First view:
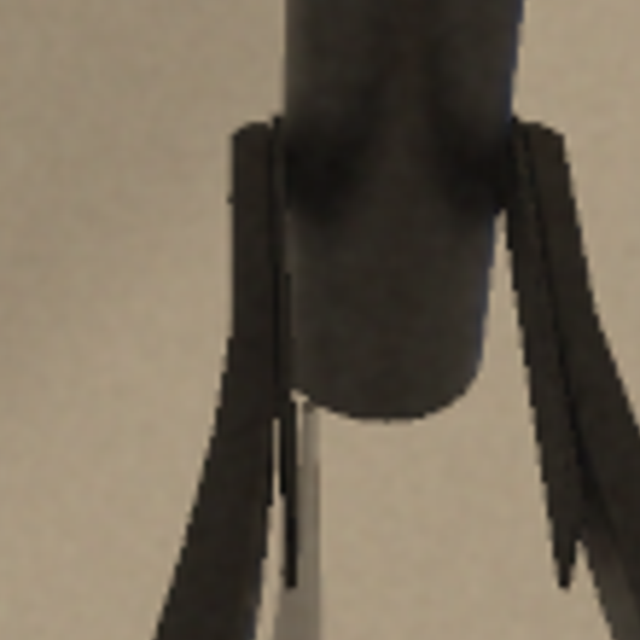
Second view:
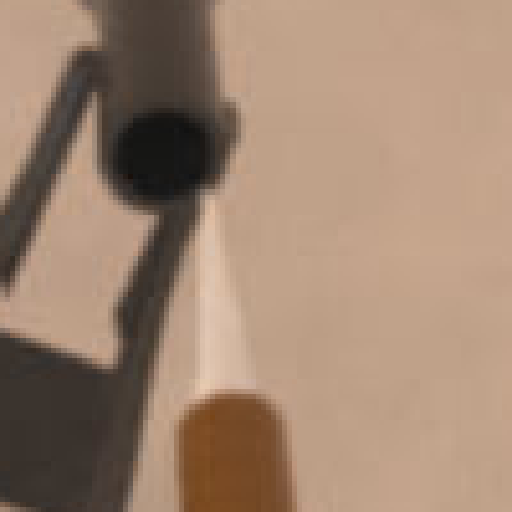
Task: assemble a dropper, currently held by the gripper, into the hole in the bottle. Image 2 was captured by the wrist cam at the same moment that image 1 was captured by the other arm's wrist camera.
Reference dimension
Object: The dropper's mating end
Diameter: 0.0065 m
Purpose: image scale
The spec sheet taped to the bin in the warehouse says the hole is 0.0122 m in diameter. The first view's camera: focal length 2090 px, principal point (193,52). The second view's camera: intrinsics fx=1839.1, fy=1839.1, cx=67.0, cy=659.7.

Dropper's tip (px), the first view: (308,407)
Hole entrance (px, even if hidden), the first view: (377,345)
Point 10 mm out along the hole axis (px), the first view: (371,434)
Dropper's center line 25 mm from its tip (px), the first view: (299,606)
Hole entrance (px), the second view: (163,155)
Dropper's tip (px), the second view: (207,196)
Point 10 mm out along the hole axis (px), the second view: (165,196)
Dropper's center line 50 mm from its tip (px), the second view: (231,444)
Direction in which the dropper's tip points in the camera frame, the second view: [0.01, -0.67, 0.74]
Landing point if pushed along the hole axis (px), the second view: (203,164)
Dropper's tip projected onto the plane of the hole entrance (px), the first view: (312,338)
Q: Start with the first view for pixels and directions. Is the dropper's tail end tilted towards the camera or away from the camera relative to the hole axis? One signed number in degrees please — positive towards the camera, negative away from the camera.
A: 0
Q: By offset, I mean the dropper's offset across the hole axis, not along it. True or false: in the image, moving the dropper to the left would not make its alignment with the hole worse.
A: False
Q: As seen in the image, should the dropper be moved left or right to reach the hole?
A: Right
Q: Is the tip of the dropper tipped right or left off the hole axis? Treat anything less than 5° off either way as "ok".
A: ok
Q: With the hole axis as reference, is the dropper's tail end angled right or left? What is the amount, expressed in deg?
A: 0°
